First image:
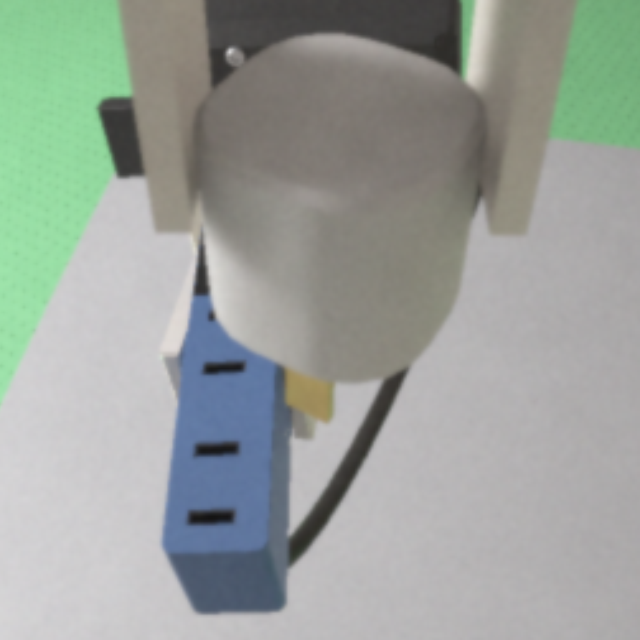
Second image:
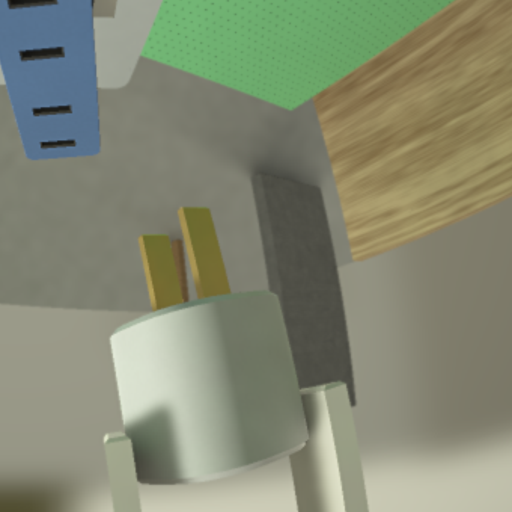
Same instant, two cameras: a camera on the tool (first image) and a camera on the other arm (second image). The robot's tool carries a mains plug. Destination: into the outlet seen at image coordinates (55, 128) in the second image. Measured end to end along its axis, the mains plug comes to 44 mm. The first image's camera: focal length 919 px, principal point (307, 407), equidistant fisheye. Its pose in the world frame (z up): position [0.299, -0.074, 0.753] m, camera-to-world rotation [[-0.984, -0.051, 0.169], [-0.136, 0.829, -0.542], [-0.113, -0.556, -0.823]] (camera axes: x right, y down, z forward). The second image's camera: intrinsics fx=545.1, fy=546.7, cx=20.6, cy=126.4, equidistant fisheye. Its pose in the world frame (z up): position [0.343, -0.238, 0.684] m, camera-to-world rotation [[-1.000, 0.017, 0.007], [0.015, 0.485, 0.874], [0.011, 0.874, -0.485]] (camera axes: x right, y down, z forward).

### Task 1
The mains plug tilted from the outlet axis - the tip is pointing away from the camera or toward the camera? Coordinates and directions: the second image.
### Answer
Toward
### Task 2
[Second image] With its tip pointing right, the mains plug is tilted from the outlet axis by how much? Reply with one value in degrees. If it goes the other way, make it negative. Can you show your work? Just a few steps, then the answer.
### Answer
Tip at (172, 222)
30 mm back along its center line: (207, 384)
If it were straight, that would be at (190, 386)
The difference has a component of 18.2 px right
At about 5.93 px/mm, that's 18.2 / 5.93 = 3.1 mm
Its rear end leans asin(3.1 / 30) = 6° that way, so its tip points left
So: -6
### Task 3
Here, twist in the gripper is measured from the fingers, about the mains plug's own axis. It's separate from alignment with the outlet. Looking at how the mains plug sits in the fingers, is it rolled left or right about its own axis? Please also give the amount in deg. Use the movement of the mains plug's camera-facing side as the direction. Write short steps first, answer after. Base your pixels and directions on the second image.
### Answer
Across its tip, its midline runs from (158, 222) to (185, 222)
Square in the fingers, that would run from (155, 225) to (188, 218)
So it's rolled about 30° right
So: Right, 30°
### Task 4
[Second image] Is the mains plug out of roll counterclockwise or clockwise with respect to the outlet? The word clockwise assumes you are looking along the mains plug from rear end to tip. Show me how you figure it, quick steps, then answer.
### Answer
Across its tip, its midline runs from (158, 222) to (185, 222)
Matched to the outlet, that would run from (155, 225) to (188, 218)
So it's rolled about 30° clockwise
So: Clockwise
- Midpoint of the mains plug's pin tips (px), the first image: (334, 378)
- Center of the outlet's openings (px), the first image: (214, 482)
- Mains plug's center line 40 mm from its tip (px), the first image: (340, 140)
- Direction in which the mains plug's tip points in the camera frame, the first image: [0.00, 0.58, 0.81]
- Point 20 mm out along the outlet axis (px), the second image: (59, 218)
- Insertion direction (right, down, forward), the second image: [0.00, -0.84, 0.54]
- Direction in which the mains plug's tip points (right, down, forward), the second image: [-0.11, -0.85, 0.52]
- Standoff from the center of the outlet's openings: 22.7 mm
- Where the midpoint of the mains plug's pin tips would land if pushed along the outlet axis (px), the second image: (156, 118)
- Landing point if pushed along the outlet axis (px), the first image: (346, 472)
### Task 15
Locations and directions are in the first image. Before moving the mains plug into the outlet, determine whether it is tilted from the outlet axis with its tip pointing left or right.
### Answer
Left
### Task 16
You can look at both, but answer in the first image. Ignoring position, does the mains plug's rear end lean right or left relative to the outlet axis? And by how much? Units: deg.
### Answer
Right, 5°
